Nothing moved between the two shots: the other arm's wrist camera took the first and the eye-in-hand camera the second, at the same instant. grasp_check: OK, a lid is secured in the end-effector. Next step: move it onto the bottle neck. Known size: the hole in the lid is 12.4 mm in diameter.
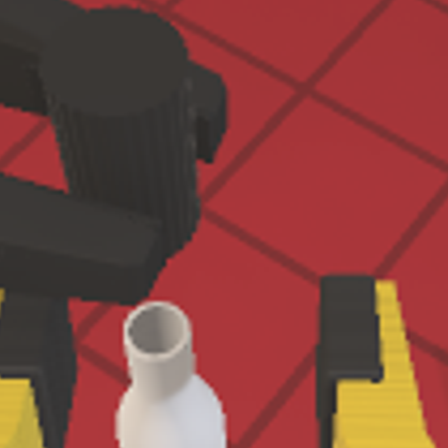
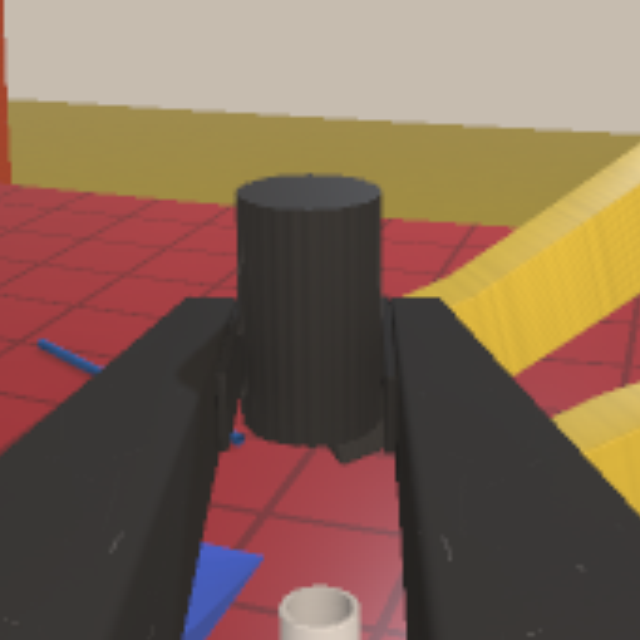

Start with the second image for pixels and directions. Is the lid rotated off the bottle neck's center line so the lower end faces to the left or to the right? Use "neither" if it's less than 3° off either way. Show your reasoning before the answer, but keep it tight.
Lower end at [311, 416]
20 mm back along its center line: [309, 258]
If it were straight, that would be at [309, 258]
The difference has a component of 0.2 px to the left
At about 8.75 px/mm, that's 0.2 / 8.75 = 0.0 mm
Its upper end leans asin(0.0 / 20) = 0° that way
Answer: neither
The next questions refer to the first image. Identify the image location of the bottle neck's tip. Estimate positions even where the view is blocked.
[156, 330]
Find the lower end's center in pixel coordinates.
[138, 214]
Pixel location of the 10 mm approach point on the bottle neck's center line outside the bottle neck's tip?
[151, 294]
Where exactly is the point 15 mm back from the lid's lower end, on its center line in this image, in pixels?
[126, 138]
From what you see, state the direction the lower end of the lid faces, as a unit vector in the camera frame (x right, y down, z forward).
[-0.03, 0.47, 0.88]
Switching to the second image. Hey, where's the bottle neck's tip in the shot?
[319, 606]
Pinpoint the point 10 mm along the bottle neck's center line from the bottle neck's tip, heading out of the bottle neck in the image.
[318, 542]
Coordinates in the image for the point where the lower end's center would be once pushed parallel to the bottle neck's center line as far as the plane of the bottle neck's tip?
[314, 609]
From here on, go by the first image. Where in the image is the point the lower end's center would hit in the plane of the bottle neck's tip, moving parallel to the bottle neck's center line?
[154, 325]
